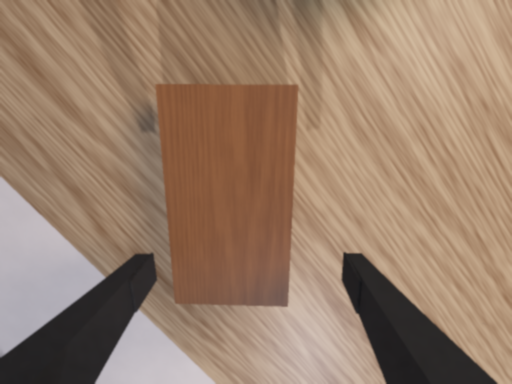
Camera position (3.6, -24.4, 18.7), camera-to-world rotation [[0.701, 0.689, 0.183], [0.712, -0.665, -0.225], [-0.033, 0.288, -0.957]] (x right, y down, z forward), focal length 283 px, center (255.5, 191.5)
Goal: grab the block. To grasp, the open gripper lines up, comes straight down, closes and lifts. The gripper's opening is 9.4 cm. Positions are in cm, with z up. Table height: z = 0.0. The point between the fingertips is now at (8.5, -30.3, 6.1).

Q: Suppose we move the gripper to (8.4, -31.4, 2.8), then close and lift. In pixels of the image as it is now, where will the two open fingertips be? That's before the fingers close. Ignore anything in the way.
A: (164, 246) and (314, 246)

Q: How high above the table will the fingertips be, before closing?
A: 2.8 cm

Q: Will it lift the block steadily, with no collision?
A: Yes

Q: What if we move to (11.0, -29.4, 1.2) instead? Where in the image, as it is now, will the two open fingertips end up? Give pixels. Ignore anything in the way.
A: (219, 242) and (358, 242)

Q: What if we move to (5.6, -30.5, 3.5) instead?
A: (132, 211) and (295, 209)

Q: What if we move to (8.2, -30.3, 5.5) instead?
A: (155, 255) and (334, 255)

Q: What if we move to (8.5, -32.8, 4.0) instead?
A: (143, 271) and (300, 271)

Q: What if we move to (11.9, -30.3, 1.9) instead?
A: (217, 264) and (358, 264)

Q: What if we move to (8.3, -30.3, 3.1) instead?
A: (170, 237) and (326, 236)

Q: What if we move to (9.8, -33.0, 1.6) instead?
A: (169, 265) and (306, 265)
